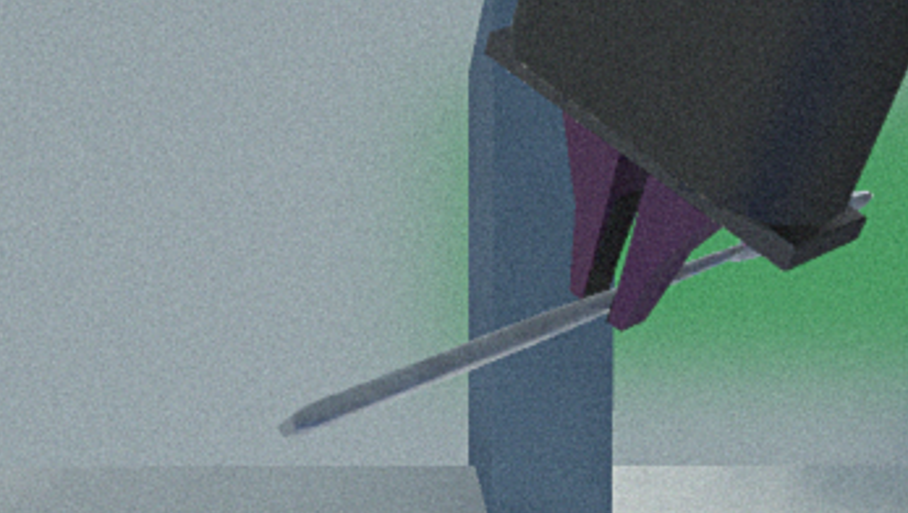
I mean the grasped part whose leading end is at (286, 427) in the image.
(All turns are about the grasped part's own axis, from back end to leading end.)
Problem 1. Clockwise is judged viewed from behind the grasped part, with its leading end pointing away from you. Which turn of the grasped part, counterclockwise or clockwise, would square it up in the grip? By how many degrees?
31° clockwise
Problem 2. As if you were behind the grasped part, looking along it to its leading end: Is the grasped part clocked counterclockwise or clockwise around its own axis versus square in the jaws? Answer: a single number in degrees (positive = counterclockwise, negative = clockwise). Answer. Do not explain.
31
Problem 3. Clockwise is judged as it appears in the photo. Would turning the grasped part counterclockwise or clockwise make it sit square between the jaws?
counterclockwise
